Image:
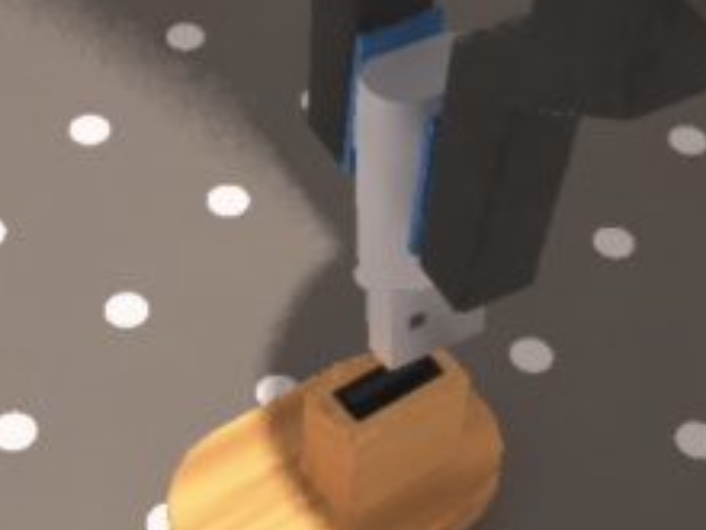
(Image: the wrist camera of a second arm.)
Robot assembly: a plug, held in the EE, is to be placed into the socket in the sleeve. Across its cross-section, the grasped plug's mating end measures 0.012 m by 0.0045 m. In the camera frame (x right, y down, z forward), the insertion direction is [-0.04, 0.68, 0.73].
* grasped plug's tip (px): [426, 339]
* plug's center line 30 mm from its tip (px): [427, 112]

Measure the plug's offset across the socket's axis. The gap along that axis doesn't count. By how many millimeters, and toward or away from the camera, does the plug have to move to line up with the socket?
2.1 mm away from the camera.
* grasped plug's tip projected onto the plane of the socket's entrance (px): [418, 402]

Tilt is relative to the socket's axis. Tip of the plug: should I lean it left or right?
Left.

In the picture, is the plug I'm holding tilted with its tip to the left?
No
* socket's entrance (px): [388, 382]

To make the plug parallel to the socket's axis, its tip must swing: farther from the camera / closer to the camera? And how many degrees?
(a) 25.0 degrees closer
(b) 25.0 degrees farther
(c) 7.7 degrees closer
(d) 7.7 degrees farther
d

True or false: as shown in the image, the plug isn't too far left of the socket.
True

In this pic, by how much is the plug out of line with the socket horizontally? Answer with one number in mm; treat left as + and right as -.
-3.5 mm

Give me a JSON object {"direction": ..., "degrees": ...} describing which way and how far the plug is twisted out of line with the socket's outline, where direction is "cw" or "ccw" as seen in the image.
{"direction": "cw", "degrees": 6.5}

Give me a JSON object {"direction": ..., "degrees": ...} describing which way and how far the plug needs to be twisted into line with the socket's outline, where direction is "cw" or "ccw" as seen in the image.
{"direction": "ccw", "degrees": 6.5}
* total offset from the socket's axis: 4.1 mm
